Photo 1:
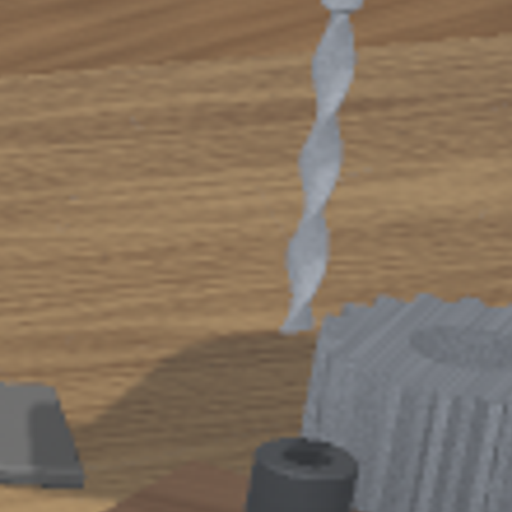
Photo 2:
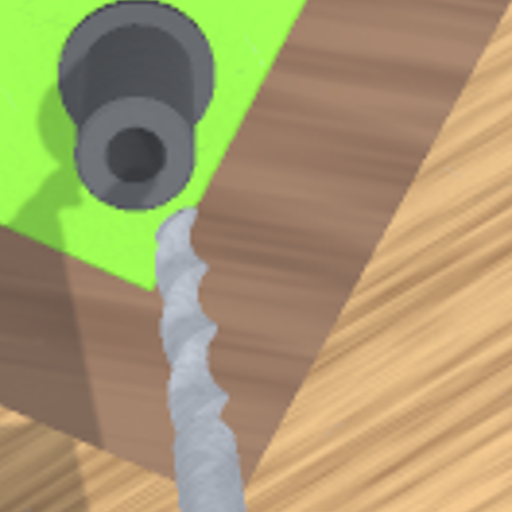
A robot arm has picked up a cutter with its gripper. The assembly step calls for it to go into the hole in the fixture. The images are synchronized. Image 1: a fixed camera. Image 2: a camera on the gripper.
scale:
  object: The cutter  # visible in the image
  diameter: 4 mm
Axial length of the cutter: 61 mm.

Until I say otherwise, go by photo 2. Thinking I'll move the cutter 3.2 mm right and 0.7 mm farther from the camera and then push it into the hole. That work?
No. That move goes the wrong way. Swing the cutter's rear end 2° left and 3° farther from the camera, pivoting on its leading end. Shift the cutter 3.2 mm left and 0.7 mm farther from the camera. Then push it straight in.
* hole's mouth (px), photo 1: [307, 456]
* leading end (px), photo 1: [297, 327]
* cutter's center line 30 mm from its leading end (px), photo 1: [336, 41]
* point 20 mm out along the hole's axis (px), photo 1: [342, 269]
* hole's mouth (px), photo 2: [135, 156]
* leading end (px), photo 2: [176, 224]
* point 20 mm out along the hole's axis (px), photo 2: [133, 273]
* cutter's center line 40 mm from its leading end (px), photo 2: [211, 496]
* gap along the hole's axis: 13.7 mm
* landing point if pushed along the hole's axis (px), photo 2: [174, 148]
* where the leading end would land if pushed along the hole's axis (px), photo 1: [274, 454]
